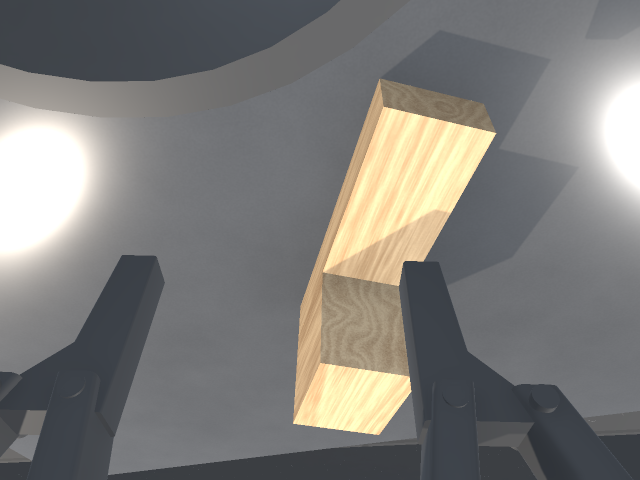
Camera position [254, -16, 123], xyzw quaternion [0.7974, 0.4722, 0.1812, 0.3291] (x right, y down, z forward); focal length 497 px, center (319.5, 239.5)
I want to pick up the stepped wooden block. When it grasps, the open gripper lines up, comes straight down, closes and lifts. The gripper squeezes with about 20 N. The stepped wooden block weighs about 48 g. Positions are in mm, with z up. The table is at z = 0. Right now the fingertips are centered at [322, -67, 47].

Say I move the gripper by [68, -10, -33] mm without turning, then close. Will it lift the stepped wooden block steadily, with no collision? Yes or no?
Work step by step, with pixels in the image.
Open fingertips: [289, 322] and [440, 326]
Their height above the table: 14 mm
Way in: clear.
The fingers overlap it by 34 mm from their tips.
Width at the pads: 31 mm
Once gripped, the pads press on it about 10° from head-on.
Weight: about 48 g
Center of mass: [364, 294], 23 mm horizontally from the middle of where it's gripped
The pads can hold that.
Answer: Yes
